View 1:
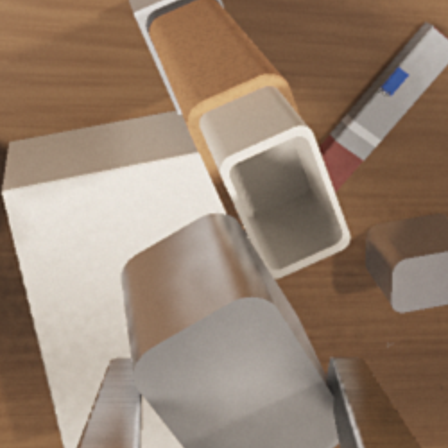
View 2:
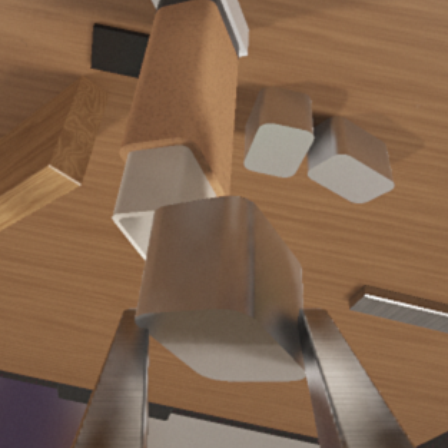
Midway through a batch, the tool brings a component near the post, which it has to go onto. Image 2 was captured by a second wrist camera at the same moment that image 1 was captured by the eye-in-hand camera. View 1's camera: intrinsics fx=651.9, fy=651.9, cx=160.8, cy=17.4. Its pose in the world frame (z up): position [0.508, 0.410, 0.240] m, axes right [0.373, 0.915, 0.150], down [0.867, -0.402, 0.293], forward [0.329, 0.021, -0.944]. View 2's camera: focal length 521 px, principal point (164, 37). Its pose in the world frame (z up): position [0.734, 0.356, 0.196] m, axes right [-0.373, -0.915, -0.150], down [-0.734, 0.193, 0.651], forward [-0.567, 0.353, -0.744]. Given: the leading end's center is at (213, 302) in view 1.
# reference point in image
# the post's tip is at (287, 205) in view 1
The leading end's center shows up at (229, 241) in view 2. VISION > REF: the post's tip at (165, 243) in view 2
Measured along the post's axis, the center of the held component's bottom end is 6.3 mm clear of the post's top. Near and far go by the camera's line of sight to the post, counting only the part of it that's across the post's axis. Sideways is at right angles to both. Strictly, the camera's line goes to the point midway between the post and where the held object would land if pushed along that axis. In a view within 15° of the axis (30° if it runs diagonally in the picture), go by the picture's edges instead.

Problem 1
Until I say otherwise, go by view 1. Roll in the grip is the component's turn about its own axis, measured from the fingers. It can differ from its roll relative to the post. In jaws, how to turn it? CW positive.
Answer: +29°

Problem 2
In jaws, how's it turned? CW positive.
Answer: -29°

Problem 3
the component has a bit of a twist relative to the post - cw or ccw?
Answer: ccw

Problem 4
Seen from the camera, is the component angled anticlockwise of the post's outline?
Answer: Yes

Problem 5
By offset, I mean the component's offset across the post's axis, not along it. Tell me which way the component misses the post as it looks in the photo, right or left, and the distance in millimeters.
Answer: Left, 23 millimeters

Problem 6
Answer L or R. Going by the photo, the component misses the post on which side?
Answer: L

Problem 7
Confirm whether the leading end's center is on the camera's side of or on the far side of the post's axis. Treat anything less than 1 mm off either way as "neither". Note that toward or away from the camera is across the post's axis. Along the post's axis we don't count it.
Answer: far side

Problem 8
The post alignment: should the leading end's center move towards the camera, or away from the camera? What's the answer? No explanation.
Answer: towards

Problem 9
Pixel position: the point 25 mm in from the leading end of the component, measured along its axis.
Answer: (244, 400)

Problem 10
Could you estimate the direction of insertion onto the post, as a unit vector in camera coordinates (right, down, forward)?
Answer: [-0.15, -0.29, 0.94]

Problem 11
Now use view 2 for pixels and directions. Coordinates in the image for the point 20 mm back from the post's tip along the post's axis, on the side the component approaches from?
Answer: (154, 314)

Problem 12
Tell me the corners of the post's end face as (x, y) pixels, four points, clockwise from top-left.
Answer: (108, 214), (177, 208), (218, 270), (155, 272)

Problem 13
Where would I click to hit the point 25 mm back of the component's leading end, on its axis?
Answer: (223, 347)

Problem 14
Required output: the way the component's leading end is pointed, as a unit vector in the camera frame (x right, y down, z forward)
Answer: [0.15, -0.66, 0.74]

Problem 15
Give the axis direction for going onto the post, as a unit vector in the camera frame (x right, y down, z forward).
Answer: [0.15, -0.65, 0.74]

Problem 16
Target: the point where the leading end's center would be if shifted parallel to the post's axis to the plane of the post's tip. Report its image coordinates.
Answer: (230, 219)

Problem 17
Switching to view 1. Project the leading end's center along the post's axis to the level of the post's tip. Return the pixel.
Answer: (206, 283)

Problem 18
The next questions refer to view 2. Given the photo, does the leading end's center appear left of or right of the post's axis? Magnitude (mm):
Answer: right, 17 mm

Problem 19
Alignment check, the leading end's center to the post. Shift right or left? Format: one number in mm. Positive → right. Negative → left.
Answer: -17
